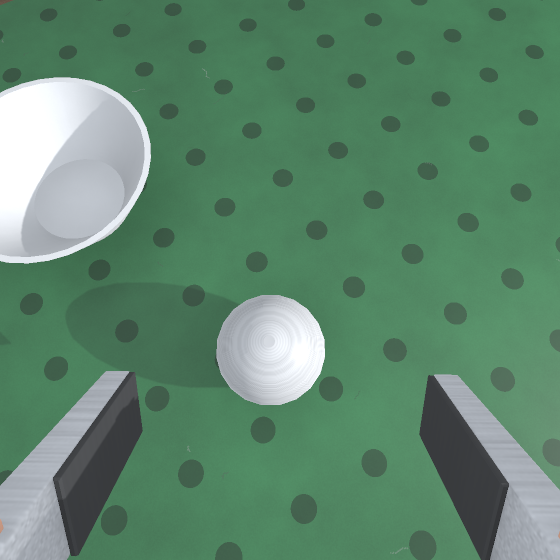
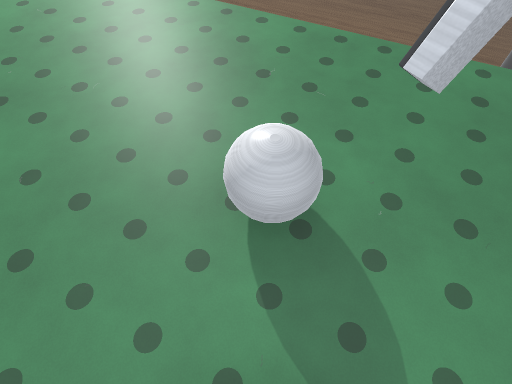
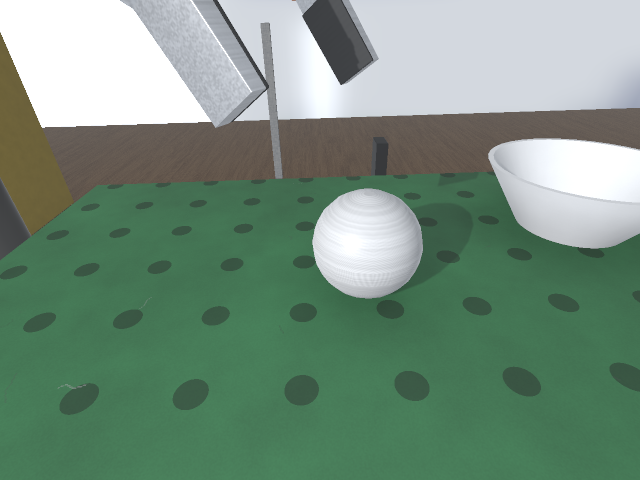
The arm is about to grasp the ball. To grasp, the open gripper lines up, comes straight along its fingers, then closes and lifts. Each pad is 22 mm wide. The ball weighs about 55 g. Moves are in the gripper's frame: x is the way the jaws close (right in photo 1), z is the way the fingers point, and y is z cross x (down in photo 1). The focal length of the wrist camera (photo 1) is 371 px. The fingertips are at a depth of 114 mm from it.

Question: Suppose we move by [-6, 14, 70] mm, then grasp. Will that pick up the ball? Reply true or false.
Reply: true
